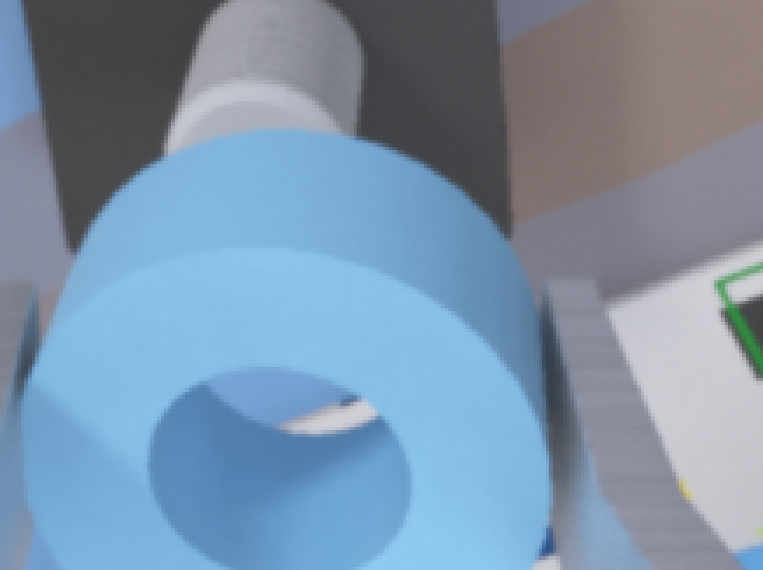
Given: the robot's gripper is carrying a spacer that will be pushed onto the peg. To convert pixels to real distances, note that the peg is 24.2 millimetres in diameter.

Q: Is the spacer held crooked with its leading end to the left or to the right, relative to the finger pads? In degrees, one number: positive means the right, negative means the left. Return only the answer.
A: +7
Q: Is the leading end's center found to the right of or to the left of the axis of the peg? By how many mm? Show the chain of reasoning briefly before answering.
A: Leading end at [300, 336], peg at [255, 171]
Gap along the axis ≈ 36.2 mm
Pushed straight on, it lands at [328, 151]
Its miss has a component of 67.6 px to the right
Scale that way ≈ 7.8 px/mm
Offset = 67.6 / 7.8 = 8.7 mm
Final answer: Right, 8.7 mm
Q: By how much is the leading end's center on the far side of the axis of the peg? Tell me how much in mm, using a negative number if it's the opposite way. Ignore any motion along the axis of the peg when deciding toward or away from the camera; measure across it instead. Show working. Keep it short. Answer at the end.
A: Leading end at [300, 336], peg at [255, 171]
Gap along the axis ≈ 36.2 mm
Pushed straight on, it lands at [328, 151]
Its miss has a component of 34.1 px nearer to the camera
Scale that way ≈ 6.71 px/mm
Offset = 34.1 / 6.71 = 5.1 mm
Final answer: -5.1
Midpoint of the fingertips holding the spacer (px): [289, 368]
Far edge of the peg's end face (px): [243, 237]
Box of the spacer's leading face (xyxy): [70, 127, 541, 526]
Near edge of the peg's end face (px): [267, 103]
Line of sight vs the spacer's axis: 38 degrees
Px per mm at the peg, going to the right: 7.7
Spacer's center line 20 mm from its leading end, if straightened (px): [280, 476]
